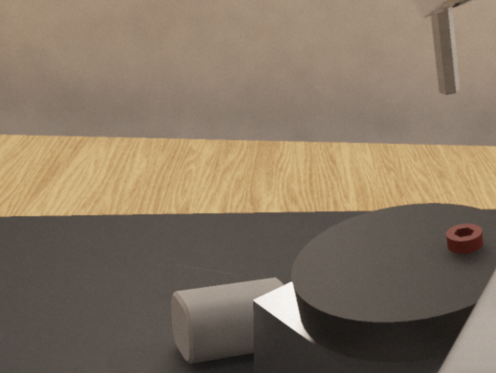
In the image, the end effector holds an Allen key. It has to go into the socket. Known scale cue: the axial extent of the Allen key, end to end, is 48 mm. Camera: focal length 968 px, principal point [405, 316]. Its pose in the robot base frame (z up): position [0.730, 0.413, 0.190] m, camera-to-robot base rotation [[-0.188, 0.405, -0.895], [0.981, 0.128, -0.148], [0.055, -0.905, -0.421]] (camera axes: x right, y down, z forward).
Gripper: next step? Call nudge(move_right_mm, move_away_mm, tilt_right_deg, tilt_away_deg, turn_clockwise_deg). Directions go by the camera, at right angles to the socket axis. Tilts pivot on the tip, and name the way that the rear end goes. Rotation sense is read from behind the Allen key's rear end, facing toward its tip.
nudge(0.0, -0.2, 0, 0, 0)
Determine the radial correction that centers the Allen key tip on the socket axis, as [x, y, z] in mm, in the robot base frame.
[0.2, 0.1, 0.0]
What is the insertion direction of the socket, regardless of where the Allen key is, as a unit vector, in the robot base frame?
[-0.16, 0.15, -0.98]
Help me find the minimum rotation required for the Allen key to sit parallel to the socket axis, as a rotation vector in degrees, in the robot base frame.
[0, 0, 0]
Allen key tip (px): [449, 91]
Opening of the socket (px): [464, 232]
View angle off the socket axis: 62°
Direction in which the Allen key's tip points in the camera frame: [0.12, 0.84, 0.54]
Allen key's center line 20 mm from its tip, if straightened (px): [443, 31]
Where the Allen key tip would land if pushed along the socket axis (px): [463, 232]
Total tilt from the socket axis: 0°
